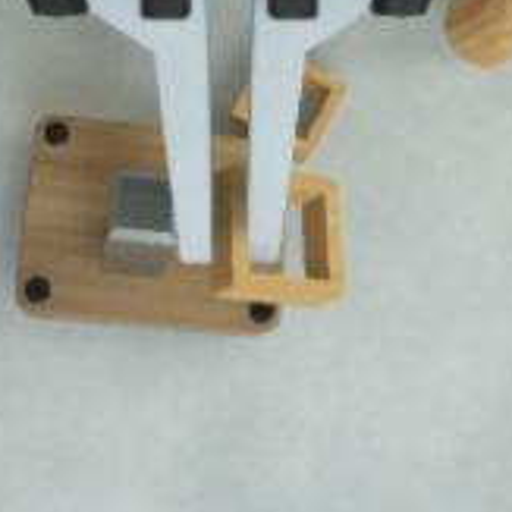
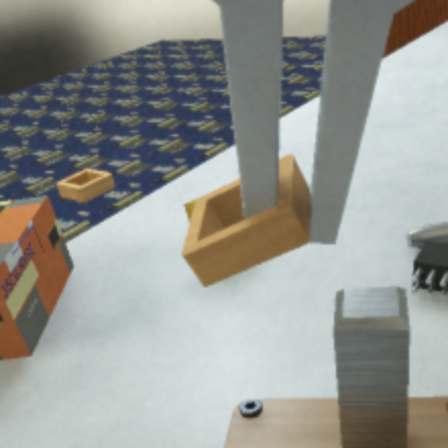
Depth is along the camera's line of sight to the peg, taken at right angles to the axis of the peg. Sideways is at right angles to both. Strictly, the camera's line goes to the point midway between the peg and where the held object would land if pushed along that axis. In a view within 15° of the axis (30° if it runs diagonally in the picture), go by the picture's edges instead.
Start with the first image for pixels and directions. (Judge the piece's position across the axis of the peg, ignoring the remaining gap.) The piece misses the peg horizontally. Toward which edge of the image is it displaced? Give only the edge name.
right
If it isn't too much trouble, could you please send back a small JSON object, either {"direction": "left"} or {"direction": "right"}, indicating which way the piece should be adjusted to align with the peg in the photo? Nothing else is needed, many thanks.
{"direction": "left"}
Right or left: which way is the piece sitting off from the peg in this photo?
right
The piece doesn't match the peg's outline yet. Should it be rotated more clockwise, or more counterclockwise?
It should be rotated more clockwise.
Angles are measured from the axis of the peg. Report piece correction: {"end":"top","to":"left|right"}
{"end":"top","to":"left"}
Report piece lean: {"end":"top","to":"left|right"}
{"end":"top","to":"right"}
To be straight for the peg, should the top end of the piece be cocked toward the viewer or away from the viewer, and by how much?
Toward the viewer, 13°
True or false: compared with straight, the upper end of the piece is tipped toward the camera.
False
